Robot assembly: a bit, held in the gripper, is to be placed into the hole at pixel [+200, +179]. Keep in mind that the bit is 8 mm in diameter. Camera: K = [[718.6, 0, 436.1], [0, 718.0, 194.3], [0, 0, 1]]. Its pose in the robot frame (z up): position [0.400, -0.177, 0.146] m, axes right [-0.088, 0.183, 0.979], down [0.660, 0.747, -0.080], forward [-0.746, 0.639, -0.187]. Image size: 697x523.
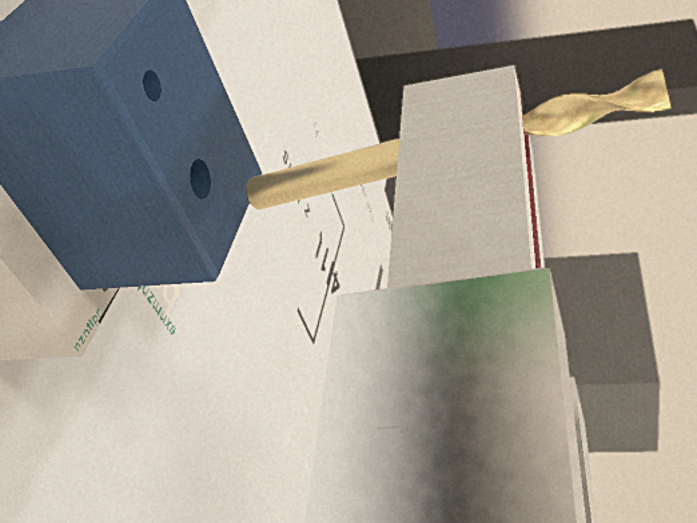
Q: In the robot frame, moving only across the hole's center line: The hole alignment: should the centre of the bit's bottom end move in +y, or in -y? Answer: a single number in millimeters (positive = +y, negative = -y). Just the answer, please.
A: -11
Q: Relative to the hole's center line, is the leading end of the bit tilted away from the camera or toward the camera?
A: away
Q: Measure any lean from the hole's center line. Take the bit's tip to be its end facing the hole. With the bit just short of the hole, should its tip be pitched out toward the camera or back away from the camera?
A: Out toward the camera
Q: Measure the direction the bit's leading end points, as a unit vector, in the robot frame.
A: [-0.01, 0.19, -0.98]
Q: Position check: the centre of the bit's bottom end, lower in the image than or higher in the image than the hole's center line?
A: lower
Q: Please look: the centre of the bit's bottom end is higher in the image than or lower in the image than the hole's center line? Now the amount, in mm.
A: lower, 5 mm
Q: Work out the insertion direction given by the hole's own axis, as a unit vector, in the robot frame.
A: [0.00, 0.00, -1.00]
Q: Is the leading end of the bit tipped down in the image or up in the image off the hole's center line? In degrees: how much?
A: down, 8 degrees
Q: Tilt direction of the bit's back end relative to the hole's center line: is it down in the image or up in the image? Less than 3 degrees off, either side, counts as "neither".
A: up
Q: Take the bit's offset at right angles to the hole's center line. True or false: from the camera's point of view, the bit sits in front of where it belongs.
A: False
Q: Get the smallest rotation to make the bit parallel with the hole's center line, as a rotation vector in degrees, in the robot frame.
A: [-11, 0, 0]
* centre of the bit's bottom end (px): [253, 194]
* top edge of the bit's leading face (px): [250, 181]
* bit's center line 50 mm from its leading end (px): [449, 144]
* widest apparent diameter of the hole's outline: 41 px
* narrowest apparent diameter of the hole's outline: 20 px
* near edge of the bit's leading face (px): [246, 195]
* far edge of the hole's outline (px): [210, 178]
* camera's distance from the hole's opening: 16.9 cm
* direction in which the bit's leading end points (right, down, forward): [-0.93, 0.22, 0.31]
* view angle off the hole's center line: 61 degrees
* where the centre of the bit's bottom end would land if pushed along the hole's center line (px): [226, 196]
